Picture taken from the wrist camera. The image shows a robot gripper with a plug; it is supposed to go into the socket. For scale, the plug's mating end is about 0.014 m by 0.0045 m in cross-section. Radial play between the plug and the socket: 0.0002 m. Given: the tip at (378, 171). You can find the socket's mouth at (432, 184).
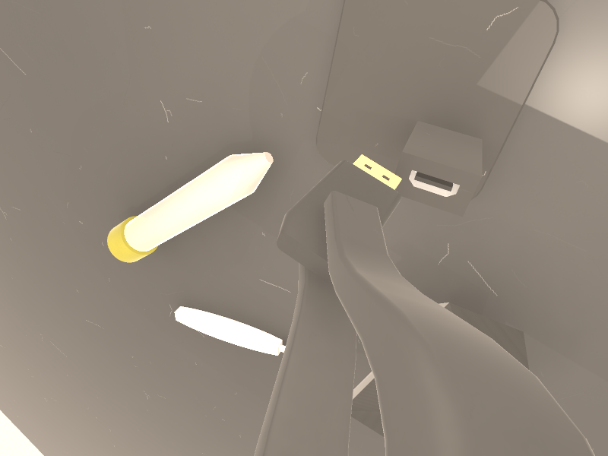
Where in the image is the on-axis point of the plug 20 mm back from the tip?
(351, 203)

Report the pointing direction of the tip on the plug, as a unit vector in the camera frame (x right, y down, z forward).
[0.50, -0.53, 0.69]

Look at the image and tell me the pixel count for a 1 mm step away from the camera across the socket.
3.2

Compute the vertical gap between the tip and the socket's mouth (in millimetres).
1.8 mm

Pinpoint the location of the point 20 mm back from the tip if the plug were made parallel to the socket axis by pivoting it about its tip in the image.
(362, 199)

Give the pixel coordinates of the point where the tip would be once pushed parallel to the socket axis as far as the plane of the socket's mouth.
(380, 169)

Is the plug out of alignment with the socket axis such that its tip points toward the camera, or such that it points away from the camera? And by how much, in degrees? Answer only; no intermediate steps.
Toward, 8 deg

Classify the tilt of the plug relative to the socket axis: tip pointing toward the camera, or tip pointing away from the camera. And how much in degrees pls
Toward, 8 deg

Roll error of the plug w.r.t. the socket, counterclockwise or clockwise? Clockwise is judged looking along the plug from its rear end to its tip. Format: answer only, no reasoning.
Clockwise

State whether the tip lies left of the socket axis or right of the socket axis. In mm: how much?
Left, 16.1 mm

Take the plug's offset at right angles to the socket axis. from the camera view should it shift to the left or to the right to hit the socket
to the right

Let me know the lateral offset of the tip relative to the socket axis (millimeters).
16.1 mm
